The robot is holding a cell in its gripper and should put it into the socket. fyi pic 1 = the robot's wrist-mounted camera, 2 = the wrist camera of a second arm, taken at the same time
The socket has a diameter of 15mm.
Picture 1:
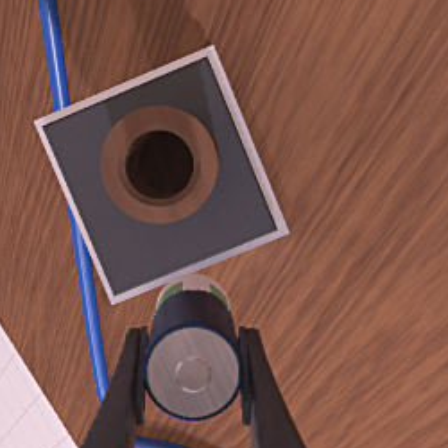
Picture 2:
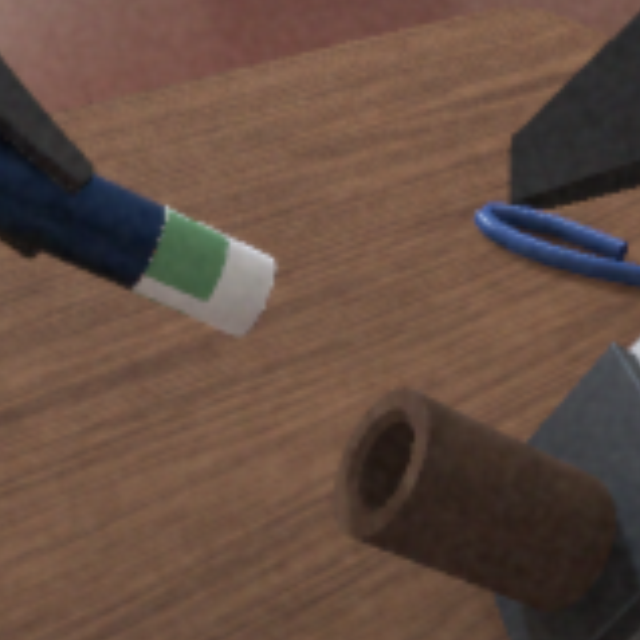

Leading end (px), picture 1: (193, 309)
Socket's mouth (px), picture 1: (158, 164)
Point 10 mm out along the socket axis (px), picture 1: (154, 166)
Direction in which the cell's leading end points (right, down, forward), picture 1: [0.00, -0.11, 0.99]
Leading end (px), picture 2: (255, 297)
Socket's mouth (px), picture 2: (378, 462)
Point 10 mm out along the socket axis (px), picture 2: (325, 439)
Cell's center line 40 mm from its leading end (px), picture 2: (16, 189)
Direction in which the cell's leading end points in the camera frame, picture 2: [0.81, 0.34, 0.49]
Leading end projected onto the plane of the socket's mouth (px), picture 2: (358, 348)
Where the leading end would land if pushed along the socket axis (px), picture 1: (197, 292)

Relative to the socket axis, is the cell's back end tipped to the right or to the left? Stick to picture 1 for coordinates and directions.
Right

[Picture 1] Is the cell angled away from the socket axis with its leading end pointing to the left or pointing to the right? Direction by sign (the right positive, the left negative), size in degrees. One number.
-2.4

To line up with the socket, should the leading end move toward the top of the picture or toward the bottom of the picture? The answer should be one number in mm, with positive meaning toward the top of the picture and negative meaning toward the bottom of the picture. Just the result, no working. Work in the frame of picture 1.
+27.6

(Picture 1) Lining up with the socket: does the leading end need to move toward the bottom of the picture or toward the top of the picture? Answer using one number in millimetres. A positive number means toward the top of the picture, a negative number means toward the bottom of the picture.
+27.6
